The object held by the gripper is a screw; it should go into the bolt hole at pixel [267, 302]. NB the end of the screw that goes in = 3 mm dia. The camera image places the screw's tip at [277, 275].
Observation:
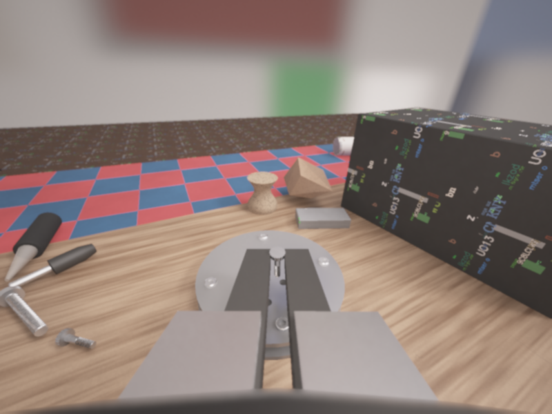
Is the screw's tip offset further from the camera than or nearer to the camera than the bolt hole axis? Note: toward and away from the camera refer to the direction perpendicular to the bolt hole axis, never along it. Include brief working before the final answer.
Tip at [277, 275], bolt hole at [267, 302]
Gap along the axis ≈ 11.2 mm
Pushed straight in, it lands at [276, 291]
Its miss has a component of 11.4 px further from the camera
Scale that way ≈ 1.66 px/mm
Offset = 11.4 / 1.66 = 6.9 mm
So: Further
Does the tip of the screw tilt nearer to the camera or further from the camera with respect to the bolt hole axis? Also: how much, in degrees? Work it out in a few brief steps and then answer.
If it were straight, the screw would be seen about 44° from end-on
It's seen about 38° from end-on
Its top leans 44 - 38 = 6° nearer to the camera, so its tip points further from the camera
So: Further, 6°
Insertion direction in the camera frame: [-0.03, 0.87, 0.50]
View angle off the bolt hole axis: 39°
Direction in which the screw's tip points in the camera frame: [0.00, 0.81, 0.58]
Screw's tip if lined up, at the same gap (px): [268, 285]
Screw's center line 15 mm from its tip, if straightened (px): [278, 250]
